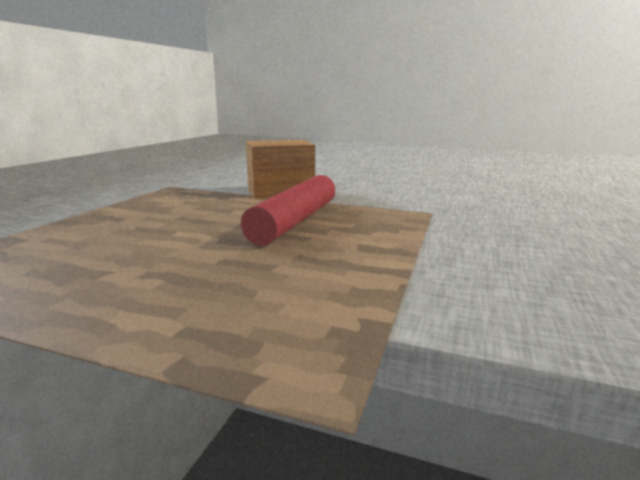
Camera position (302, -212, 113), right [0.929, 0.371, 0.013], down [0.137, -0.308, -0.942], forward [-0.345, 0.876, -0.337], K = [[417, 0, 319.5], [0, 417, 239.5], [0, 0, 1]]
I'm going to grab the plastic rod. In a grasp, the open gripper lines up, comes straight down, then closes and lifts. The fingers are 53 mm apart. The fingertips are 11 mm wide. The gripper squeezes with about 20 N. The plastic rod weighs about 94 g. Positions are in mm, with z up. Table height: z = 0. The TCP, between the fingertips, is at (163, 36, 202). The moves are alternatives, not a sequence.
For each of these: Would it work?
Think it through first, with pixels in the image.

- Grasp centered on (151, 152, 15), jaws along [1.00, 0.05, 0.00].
Open fingertips: (287, 195) and (338, 200)
Their height above the table: 15 mm
Way in: clear.
The fingers overlap it by 16 mm from their tips.
Width at the pads: 31 mm
Once gripped, the pads press on it about 5° from head-on.
Weight: about 94 g
Center of mass: (295, 205), 32 mm horizontally from the middle of where it's gripped
The pads can hold that.
Answer: Yes

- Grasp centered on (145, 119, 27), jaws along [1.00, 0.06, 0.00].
Open fingertips: (265, 189) and (320, 194)
Their height above the table: 27 mm
Way in: clear.
The fingers overlap it by 4 mm from their tips.
They meet a corner or a slope.
That's too steep for friction to hold.
Answer: No

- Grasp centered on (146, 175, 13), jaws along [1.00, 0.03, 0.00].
Open fingertips: (292, 192) and (341, 196)
Their height above the table: 13 mm
Way in: clear.
The fingers overlap it by 18 mm from their tips.
Width at the pads: 30 mm
Once gripped, the pads press on it head-on.
Weight: about 94 g
Center of mass: (295, 205), 55 mm horizontally from the middle of where it's gripped
The pads can hold that.
Answer: Yes

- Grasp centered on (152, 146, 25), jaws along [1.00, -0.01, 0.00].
Open fingertips: (285, 186) and (337, 192)
Their height above the table: 25 mm
Way in: clear.
The fingers overlap it by 6 mm from their tips.
They meet a corner or a slope.
That's too steep for friction to hold.
Answer: No

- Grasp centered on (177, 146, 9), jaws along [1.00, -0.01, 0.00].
Open fingertips: (310, 205) and (363, 211)
Their height above the table: 9 mm
Way in: a finger hits the plastic rod at (307, 182).
Answer: No
